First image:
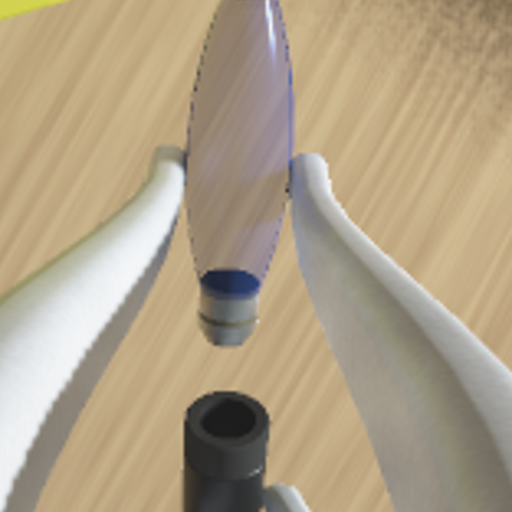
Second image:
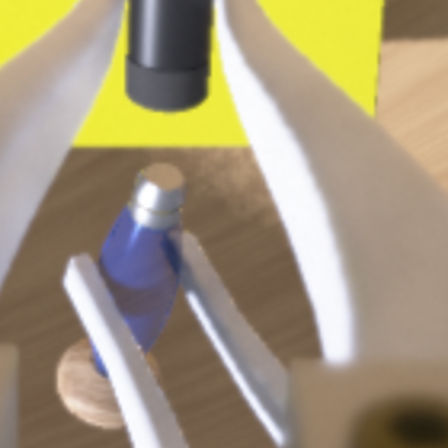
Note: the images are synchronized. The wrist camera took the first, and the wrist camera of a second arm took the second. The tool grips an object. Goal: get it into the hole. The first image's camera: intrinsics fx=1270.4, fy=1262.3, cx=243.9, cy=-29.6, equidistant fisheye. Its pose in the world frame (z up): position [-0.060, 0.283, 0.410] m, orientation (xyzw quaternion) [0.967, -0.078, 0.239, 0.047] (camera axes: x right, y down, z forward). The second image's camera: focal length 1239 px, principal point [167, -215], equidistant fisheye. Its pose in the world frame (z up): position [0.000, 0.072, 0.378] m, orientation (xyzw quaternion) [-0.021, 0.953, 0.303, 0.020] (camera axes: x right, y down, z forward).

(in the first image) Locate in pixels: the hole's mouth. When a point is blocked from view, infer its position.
[227, 418]

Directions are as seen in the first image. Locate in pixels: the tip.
[226, 337]

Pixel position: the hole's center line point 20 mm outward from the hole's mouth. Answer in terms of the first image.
[234, 311]

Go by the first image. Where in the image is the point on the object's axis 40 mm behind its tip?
[246, 40]

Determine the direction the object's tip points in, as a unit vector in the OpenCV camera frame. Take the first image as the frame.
[-0.07, 0.98, 0.18]

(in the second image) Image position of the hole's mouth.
[166, 94]

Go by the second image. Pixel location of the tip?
[163, 176]

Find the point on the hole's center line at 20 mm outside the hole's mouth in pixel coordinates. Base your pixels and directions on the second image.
[160, 214]

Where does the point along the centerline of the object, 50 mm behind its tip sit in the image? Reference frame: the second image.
[111, 373]

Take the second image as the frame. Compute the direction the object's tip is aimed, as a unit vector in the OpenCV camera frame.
[0.18, -0.87, -0.45]

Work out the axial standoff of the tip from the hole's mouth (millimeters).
14.2 mm

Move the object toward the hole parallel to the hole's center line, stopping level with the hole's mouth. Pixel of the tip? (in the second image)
[168, 89]

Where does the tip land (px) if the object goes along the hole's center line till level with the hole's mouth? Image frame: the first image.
[221, 412]

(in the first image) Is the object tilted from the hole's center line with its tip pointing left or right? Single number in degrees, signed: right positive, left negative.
0

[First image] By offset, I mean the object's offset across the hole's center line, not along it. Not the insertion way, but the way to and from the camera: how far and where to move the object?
1.1 mm closer to the camera

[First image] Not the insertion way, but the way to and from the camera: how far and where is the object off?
1.1 mm too far from the camera

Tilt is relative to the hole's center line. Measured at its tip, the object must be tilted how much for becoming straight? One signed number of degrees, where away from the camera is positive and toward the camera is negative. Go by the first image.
+16°

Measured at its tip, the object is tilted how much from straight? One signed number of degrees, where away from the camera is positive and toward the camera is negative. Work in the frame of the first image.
-16°

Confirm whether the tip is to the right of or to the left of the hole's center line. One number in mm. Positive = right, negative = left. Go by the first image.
-0.8

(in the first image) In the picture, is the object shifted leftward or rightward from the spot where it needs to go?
It's shifted leftward.
